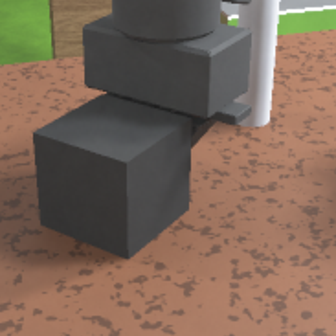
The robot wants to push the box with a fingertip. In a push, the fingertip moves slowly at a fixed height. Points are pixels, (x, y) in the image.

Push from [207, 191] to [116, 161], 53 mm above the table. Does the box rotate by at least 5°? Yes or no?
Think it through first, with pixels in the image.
In the image, it goes mostly left.
The center of mass is at [114, 172]. Projected to the push's height, it's at [113, 134].
The push's line passes below the center of mass.
Pushing left, below the center of mass, turns it clockwise.
Answer: Yes
